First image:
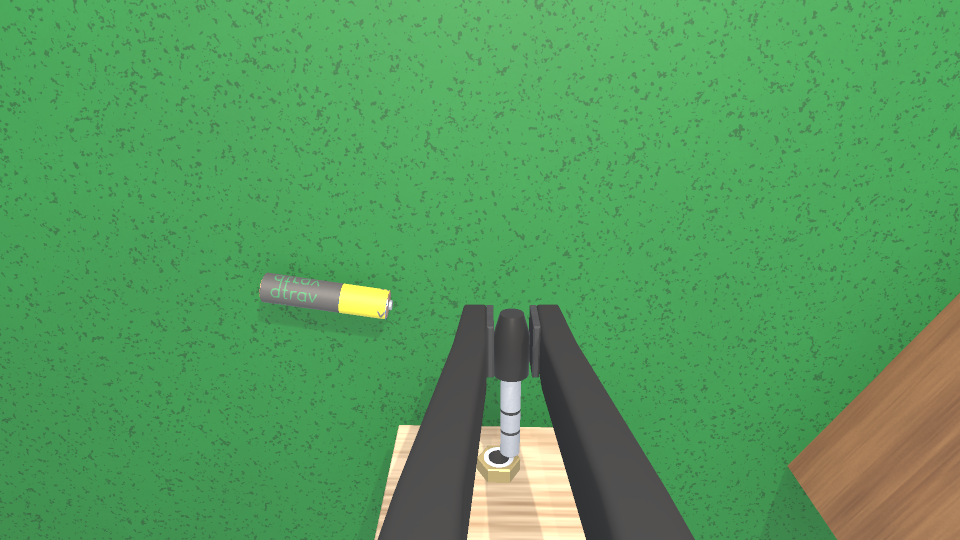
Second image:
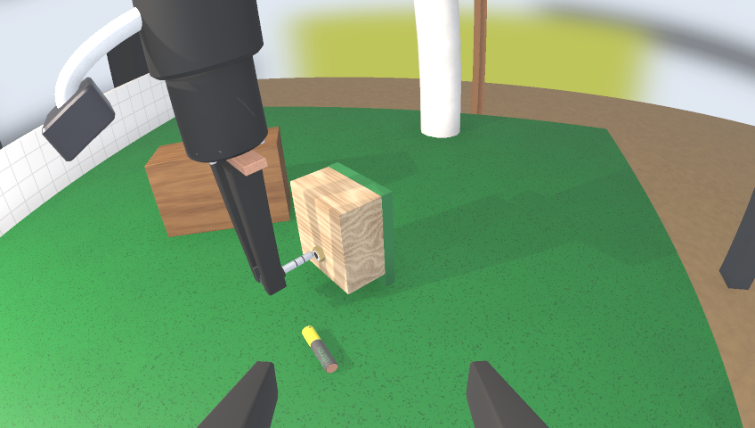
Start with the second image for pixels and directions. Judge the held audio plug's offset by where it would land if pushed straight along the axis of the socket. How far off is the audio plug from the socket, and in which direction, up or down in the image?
3 mm up
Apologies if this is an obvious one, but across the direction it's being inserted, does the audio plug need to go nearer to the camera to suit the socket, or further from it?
nearer
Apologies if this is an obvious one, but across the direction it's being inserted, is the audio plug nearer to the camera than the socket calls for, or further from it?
further
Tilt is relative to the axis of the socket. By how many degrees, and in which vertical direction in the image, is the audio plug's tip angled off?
3° up
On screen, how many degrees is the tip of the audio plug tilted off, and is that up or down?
3°, up
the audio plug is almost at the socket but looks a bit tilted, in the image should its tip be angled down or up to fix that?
its tip should be angled down.
